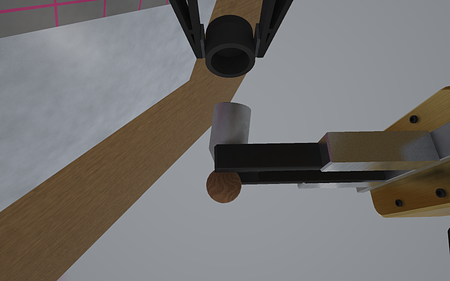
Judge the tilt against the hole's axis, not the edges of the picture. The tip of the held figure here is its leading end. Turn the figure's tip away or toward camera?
away
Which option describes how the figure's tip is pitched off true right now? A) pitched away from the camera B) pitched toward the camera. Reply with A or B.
B
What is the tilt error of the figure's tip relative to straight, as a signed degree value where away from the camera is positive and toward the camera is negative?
-14°
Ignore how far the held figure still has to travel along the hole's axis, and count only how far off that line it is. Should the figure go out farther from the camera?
No
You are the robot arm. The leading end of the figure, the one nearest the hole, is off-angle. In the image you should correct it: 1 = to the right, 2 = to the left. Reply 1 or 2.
2
